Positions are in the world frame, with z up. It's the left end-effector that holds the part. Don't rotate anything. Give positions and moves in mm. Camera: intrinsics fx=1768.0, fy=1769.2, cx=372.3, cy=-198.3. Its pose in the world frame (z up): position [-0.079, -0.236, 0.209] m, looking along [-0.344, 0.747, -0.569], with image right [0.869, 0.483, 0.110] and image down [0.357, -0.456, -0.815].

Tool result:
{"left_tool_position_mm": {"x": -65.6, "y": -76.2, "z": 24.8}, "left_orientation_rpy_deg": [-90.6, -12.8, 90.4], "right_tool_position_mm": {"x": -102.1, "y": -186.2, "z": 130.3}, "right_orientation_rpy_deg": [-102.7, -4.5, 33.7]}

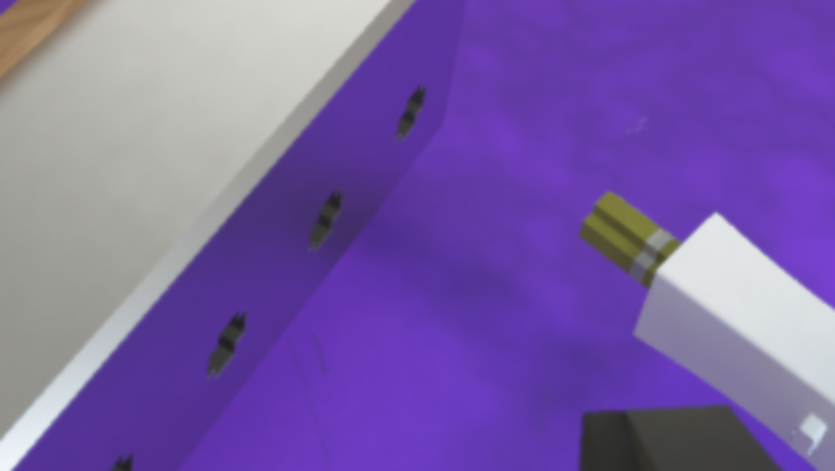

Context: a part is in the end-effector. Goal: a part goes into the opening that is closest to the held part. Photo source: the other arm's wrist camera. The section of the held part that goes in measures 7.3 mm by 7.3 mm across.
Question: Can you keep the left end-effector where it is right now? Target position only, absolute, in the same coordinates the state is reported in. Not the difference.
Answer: {"x": -65.6, "y": -76.2, "z": 24.8}

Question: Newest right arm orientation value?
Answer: [-102.7, -4.5, 33.7]
